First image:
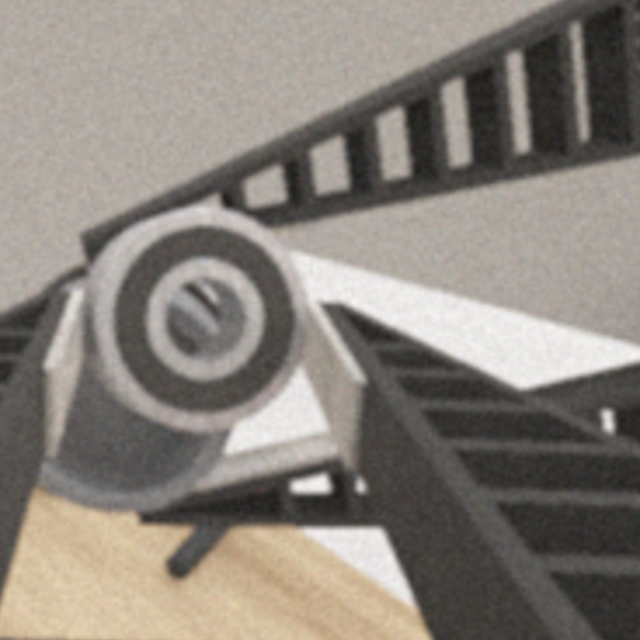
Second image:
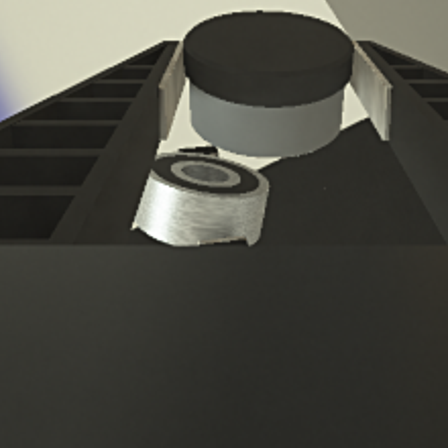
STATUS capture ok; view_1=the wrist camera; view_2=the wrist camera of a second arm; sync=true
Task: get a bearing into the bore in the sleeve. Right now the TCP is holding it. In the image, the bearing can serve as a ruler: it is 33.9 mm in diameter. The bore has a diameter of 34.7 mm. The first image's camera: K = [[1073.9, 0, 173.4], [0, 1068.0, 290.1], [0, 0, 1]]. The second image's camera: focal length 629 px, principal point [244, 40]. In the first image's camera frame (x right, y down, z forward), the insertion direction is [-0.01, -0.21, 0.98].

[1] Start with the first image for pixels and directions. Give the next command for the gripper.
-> Tilt the bearing's back end 13° left and 13° away from the camera, pivoting on its leading end. Shift the bearing 10 mm left and 18 mm away from the camera. Then push it straight in.
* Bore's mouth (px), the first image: [119, 404]
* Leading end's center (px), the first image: [182, 317]
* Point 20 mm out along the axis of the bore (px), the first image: [113, 444]
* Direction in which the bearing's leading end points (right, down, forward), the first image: [-0.25, 0.00, 0.97]
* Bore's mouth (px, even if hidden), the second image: [265, 117]
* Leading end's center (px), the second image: [205, 173]
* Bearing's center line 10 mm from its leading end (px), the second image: [199, 209]
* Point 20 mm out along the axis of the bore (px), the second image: [263, 178]
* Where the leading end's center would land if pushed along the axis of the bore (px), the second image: [205, 143]
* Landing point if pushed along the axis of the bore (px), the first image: [181, 305]
